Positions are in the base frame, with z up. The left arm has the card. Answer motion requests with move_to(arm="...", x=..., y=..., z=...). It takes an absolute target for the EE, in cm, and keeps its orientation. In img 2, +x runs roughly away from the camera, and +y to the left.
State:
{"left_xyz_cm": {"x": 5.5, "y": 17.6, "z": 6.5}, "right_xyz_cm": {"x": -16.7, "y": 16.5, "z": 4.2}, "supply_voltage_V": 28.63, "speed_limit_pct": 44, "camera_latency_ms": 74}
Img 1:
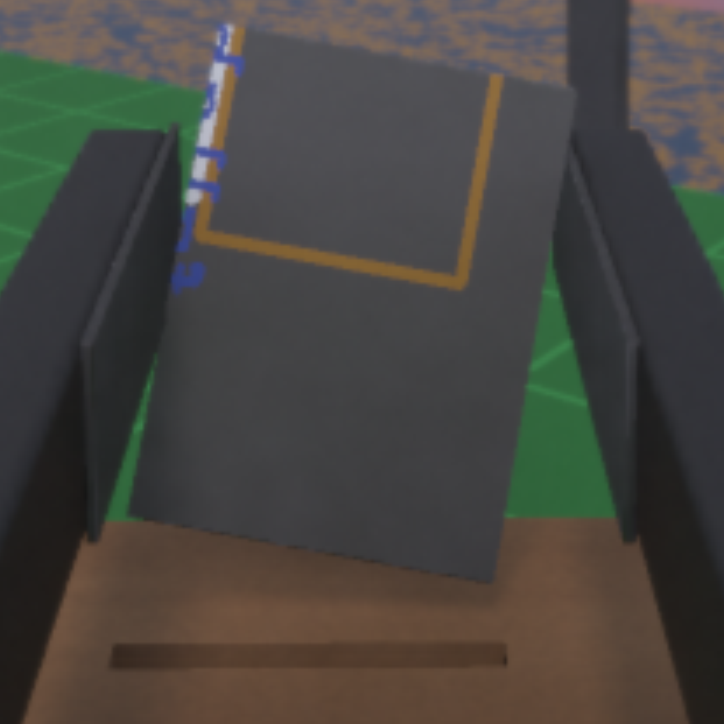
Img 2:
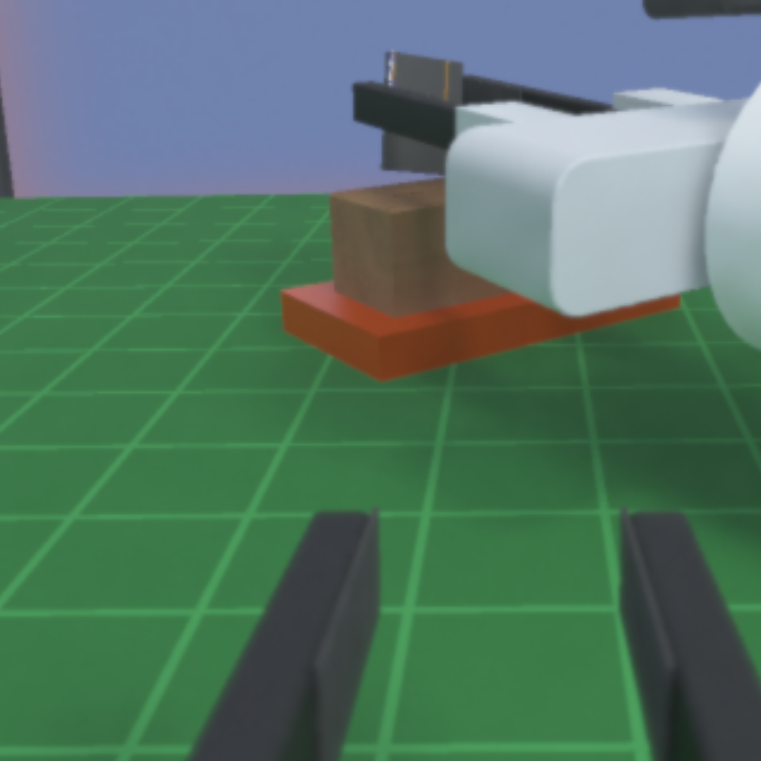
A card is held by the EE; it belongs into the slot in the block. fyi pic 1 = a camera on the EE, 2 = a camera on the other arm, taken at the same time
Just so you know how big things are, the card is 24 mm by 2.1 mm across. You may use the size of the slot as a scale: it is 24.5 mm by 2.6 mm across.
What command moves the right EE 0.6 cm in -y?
move_to(arm="right", x=-16.7, y=15.9, z=4.2)
